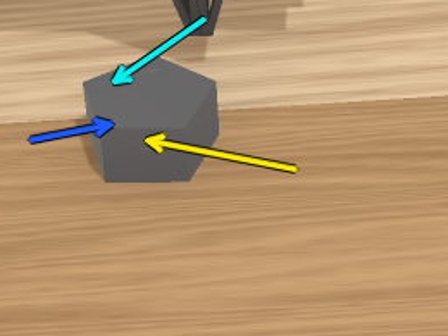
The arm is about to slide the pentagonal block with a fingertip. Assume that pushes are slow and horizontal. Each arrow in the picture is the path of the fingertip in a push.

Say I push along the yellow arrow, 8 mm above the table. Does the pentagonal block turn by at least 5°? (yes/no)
yes
